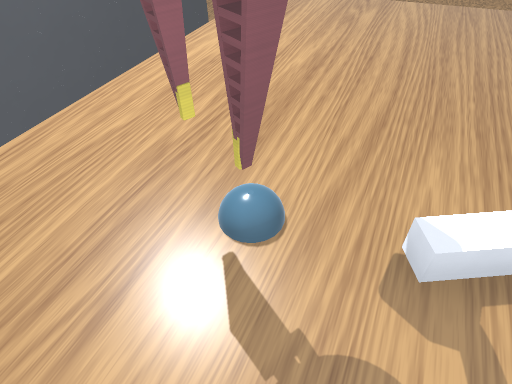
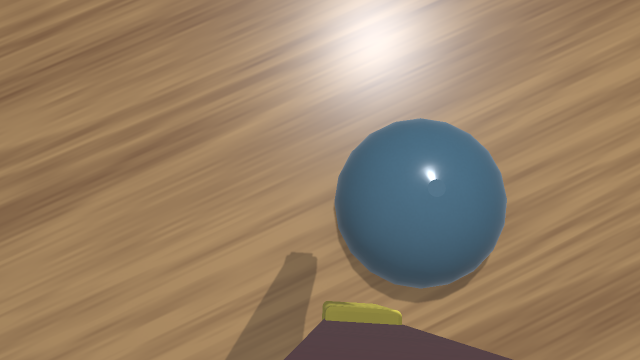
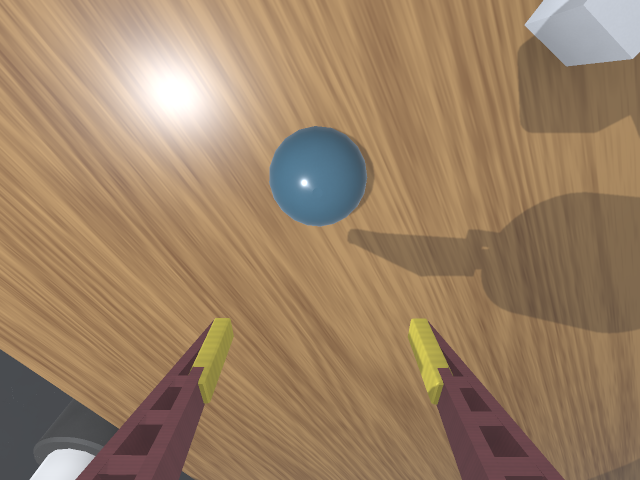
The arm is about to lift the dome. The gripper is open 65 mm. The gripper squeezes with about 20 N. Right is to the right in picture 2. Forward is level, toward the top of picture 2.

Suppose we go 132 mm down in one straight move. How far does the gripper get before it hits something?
About 100 mm
